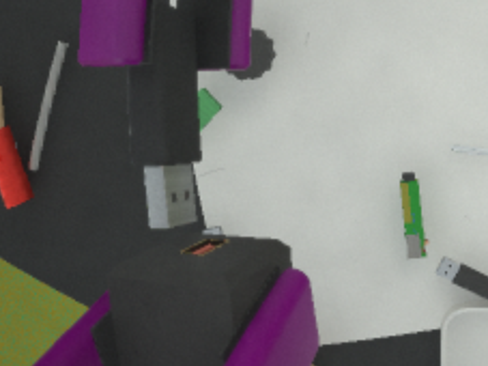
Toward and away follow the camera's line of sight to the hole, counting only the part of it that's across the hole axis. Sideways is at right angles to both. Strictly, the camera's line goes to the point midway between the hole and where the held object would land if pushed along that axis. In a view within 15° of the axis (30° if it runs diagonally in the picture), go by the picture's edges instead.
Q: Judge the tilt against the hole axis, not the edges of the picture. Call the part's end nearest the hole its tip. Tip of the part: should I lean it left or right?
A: Left.

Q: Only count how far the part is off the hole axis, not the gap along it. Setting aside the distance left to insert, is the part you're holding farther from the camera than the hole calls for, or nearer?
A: Nearer

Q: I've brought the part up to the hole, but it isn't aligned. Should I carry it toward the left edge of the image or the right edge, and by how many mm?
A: The right edge, 6.2 mm

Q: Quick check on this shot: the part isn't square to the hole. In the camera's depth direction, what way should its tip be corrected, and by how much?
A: Away from the camera, 6°

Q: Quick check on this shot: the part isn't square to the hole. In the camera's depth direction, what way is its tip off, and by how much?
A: Toward the camera, 6°
